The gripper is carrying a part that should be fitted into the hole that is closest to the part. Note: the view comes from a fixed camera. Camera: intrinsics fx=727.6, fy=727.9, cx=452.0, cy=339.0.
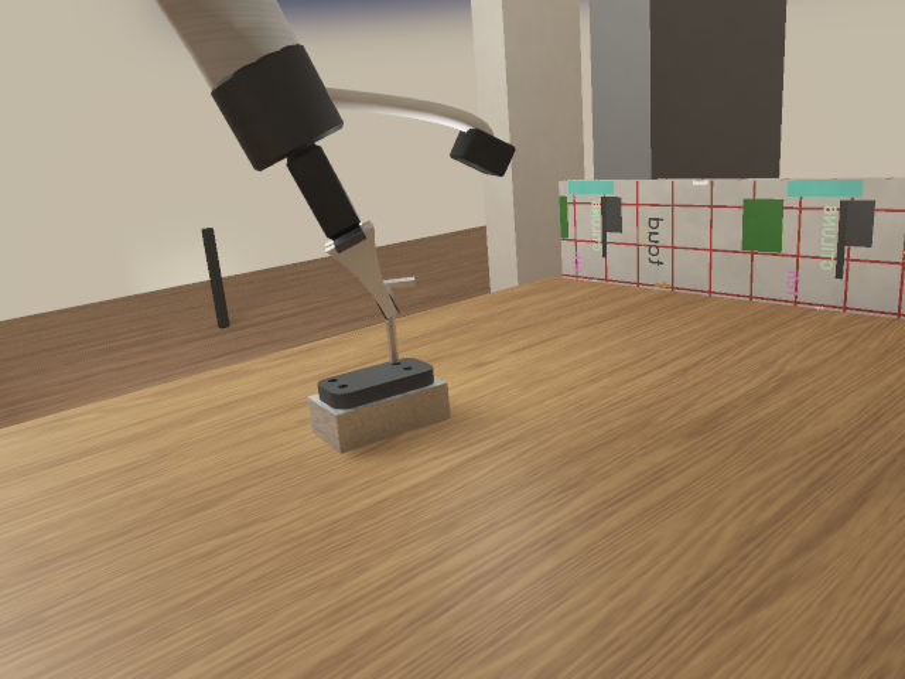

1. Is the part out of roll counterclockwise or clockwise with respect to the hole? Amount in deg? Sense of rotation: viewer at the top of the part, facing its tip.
Hard to tell from this view: probably between 48.0° clockwise and 20.0° counterclockwise. A closer look or another angle would help.
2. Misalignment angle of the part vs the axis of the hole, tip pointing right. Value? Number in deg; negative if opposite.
0.0
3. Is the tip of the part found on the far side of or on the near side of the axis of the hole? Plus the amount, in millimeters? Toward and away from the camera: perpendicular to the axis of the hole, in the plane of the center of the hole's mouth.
Can't tell exactly from this view: probably between 3.0 mm to the near side and 13.0 mm to the far side. A closer look or another angle would help.
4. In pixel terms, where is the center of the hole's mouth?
(396, 363)
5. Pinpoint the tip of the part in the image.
(394, 362)
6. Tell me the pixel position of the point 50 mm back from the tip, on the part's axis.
(388, 301)
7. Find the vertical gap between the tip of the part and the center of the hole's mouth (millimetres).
1.3 mm
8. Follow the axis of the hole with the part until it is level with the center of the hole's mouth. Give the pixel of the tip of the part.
(394, 364)
